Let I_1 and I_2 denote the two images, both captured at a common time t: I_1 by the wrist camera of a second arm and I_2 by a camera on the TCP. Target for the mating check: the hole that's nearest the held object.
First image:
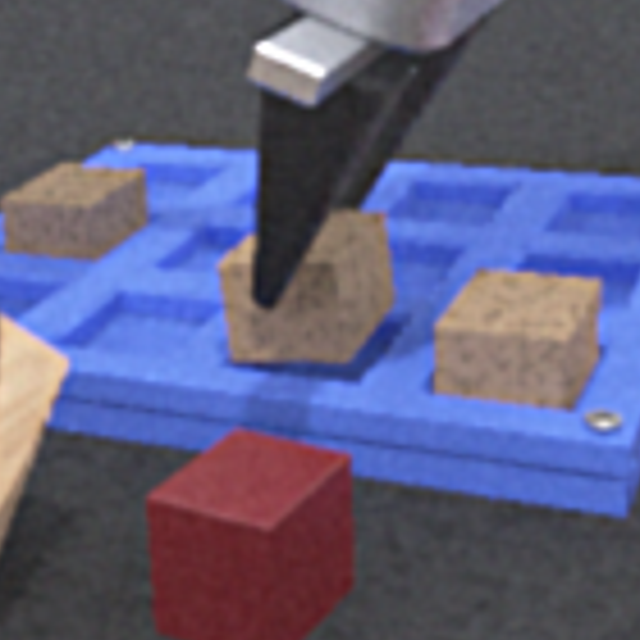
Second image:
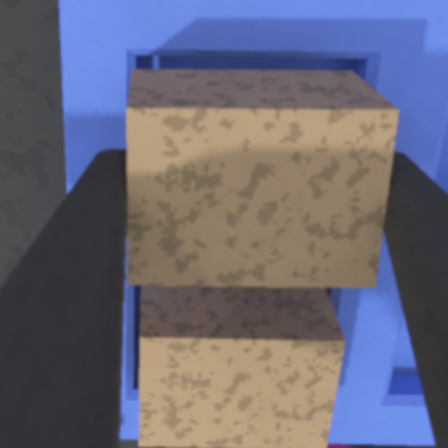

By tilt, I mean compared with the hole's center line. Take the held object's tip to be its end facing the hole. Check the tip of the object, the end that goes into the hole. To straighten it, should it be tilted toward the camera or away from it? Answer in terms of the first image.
Away from it
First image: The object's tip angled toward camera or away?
toward
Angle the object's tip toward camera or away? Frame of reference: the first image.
away
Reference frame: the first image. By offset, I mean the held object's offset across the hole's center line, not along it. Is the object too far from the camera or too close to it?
Too close to the camera, by 2 mm.
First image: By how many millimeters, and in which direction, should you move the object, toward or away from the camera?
2 mm away from the camera
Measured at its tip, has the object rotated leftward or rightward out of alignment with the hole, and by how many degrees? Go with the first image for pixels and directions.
Rightward, 6°
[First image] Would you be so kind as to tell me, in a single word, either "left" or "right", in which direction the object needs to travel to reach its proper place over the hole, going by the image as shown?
right
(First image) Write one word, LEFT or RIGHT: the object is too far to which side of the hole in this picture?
LEFT
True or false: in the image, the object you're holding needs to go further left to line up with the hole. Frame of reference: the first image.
False
